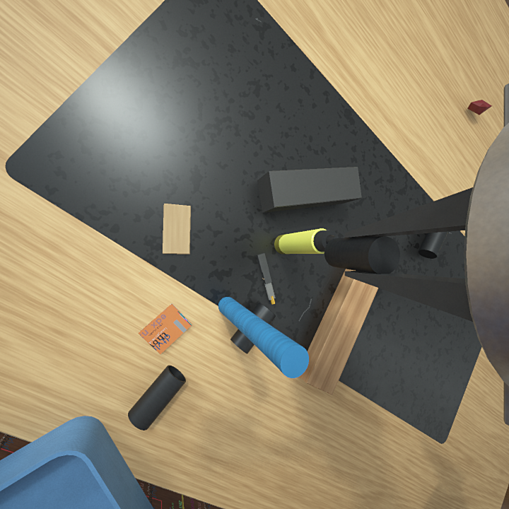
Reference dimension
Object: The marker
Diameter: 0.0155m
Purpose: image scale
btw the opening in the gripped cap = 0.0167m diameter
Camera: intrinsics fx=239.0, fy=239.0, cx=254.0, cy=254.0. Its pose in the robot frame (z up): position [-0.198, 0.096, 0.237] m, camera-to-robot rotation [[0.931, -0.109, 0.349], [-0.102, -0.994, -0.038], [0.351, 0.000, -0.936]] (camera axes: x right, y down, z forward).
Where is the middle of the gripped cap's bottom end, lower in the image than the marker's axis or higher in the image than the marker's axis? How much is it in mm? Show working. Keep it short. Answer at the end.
Leading end at x=336, y=252, marker at x=336, y=240
Gap along the axis ≈ 1.1 mm
Pushed straight on, it lands at x=335, y=252
Its miss has a component of 12.7 px toward the bottom of the picture
Scale that way ≈ 1.53 px/mm
Offset = 12.7 / 1.53 = 8.3 mm
Final answer: Lower, 8.3 mm

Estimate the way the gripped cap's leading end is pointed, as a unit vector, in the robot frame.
[0.10, 0.03, -0.99]

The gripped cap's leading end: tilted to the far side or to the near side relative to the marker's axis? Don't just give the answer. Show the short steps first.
If it were straight, the gripped cap would be seen about 40° from end-on
It's seen about 34° from end-on
Its rear end leans 40 - 34 = 6° to the near side, so its leading end points to the far side
Final answer: Far side

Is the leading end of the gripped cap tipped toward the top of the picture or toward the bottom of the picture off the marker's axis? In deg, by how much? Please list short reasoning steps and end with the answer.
Leading end at x=336, y=252
30 mm back along its center line: x=370, y=254
If it were straight, that would be at x=375, y=252
The difference has a component of 2.2 px toward the bottom of the picture
At about 1.89 px/mm, that's 2.2 / 1.89 = 1.2 mm
Its rear end leans asin(1.2 / 30) = 2° that way, so its leading end points toward the top of the picture
Final answer: Up, 2°

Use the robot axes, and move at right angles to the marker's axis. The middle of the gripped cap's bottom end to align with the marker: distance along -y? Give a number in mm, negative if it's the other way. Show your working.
Move toward the bottom of the picture ≈ -8.3 mm, along [-0.06, -1.00, 0.00]
Move to the far side ≈ 0.7 mm, along [1.00, -0.06, 0.00]
y: -8.3 × -1.0 + 0.7 × -0.06 = 8.3 mm
Final answer: -8.3

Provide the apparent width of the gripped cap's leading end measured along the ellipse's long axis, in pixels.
29 px

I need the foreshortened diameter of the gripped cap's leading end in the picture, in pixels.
25 px

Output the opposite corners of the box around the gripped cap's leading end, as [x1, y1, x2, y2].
[324, 238, 349, 267]

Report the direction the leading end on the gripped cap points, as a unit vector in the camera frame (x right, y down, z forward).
[-0.26, -0.04, 0.97]
